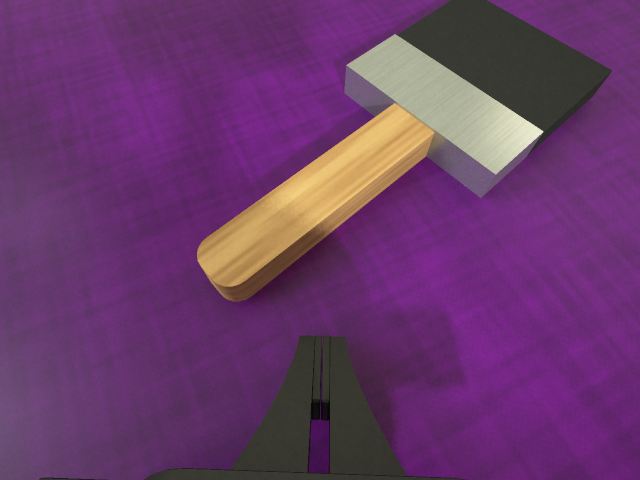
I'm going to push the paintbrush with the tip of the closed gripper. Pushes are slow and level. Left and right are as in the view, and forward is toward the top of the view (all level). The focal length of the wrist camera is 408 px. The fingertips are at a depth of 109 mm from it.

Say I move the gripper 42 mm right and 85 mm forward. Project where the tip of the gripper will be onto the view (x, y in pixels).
[436, 110]

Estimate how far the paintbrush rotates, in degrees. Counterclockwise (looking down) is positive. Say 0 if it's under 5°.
0
